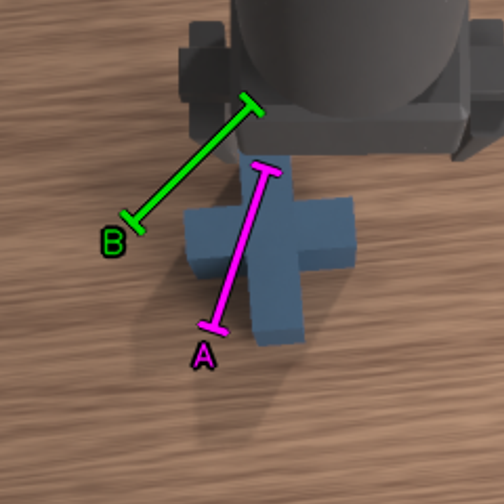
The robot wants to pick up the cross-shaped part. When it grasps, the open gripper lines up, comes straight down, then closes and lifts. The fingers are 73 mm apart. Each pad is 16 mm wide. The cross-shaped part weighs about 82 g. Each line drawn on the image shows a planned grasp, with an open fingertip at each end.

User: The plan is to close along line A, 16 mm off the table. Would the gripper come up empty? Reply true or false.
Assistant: true
